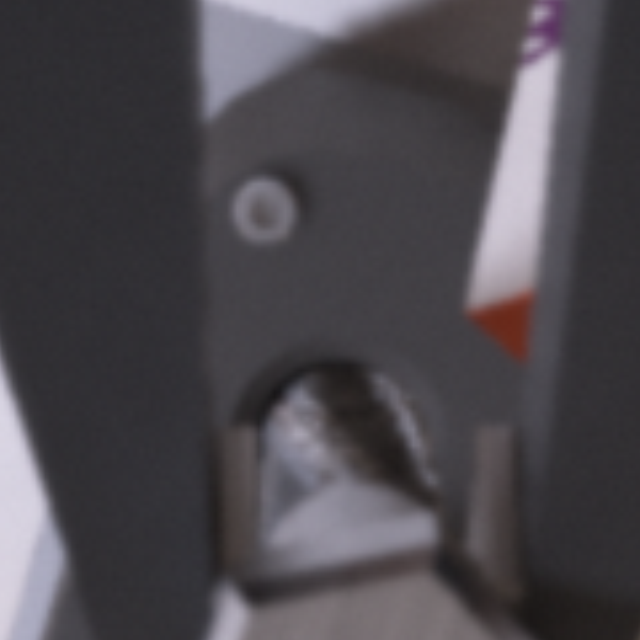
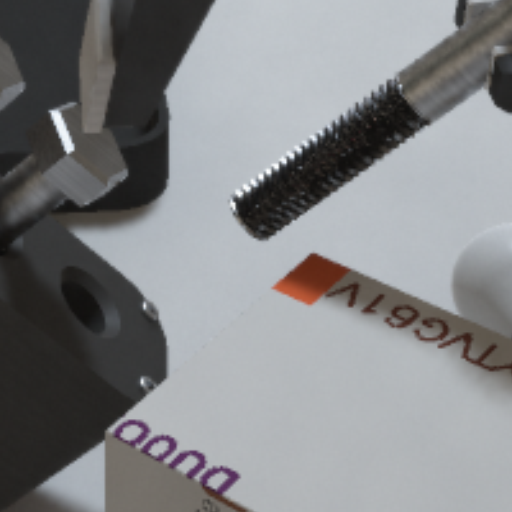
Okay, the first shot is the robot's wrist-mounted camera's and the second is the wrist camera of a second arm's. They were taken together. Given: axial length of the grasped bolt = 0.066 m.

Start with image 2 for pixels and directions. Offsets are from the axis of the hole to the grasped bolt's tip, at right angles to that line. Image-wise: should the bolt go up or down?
Up

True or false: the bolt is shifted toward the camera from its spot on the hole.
False
